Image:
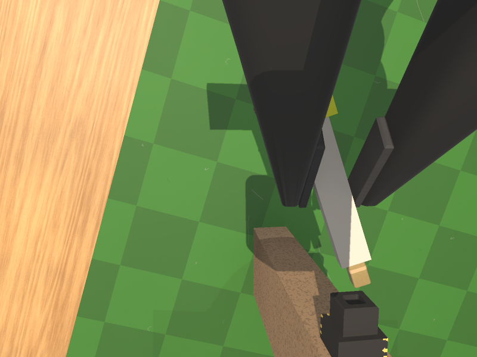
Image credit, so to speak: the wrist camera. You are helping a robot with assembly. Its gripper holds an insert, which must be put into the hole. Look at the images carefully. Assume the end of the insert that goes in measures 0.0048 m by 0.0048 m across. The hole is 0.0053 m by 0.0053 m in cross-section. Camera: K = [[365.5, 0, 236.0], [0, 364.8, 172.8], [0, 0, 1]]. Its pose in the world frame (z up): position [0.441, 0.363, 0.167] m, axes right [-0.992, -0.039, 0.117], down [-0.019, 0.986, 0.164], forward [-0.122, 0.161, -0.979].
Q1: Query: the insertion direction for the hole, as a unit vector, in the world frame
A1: [-0.05, 1.00, 0.00]
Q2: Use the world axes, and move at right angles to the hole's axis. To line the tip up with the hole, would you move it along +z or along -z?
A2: +z
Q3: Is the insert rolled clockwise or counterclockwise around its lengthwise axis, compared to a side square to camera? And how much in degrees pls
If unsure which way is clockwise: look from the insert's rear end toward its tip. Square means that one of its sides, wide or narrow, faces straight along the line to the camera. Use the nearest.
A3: 10 degrees counterclockwise
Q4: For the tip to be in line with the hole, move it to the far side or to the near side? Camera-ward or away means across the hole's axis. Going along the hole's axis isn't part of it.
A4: Near side
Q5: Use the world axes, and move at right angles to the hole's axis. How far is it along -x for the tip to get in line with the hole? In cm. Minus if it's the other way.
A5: -0.2
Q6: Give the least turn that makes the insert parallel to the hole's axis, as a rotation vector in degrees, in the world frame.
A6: [0, 0, -19]
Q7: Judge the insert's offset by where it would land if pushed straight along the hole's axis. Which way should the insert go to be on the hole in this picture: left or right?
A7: left
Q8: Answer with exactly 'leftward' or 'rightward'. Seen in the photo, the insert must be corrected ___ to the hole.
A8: leftward
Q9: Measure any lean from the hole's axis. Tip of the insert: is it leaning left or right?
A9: Right.
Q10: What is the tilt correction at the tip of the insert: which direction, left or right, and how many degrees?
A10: Left, 17°
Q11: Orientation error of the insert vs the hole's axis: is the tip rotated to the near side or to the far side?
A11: Far side
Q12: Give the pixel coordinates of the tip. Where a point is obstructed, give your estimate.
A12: [360, 281]
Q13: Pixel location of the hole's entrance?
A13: [353, 299]
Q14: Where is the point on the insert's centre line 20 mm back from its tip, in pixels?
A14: [340, 218]
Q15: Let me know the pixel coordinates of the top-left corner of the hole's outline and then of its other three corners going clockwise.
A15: [341, 295], [358, 294], [367, 303], [348, 304]
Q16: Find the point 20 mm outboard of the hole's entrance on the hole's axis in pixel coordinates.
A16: [357, 231]
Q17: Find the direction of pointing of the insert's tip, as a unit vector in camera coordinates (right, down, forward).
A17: [0.33, 0.92, 0.19]
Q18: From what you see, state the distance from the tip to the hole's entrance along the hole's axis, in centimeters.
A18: 0.4
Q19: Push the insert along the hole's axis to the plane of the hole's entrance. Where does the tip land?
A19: [359, 296]
